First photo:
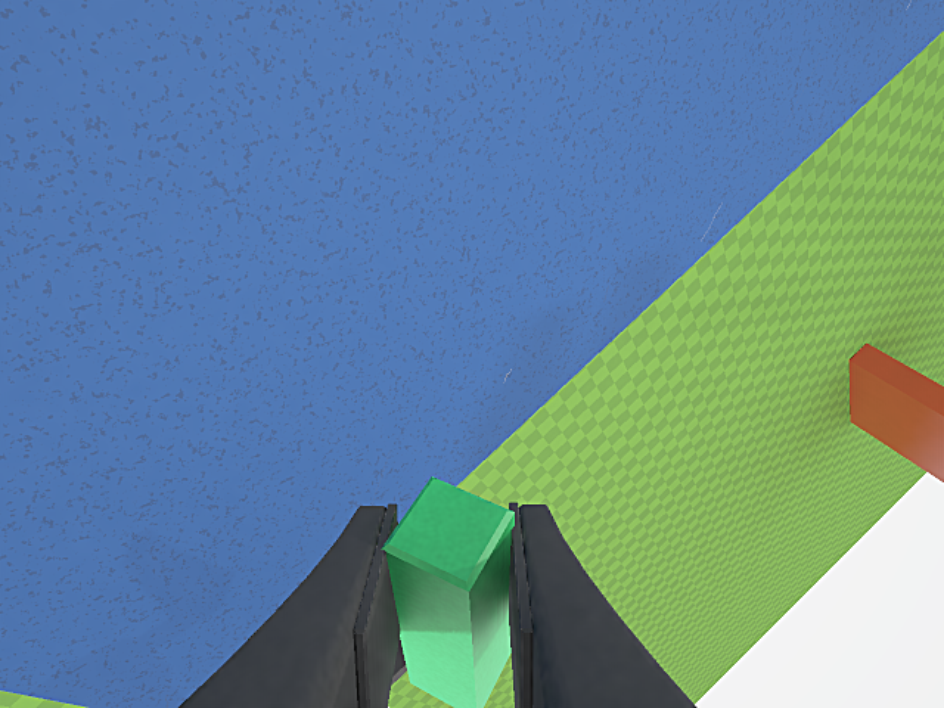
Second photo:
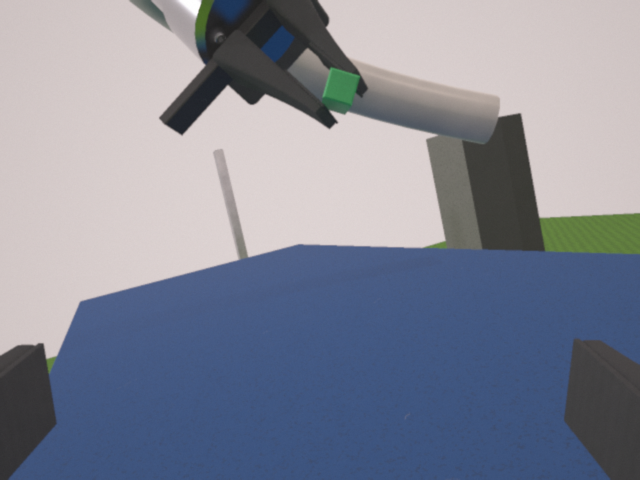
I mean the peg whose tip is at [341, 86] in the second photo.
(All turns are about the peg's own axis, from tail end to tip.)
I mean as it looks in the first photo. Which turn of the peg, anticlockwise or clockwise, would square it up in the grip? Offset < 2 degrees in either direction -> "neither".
anticlockwise
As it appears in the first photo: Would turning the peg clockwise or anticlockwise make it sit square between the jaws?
anticlockwise
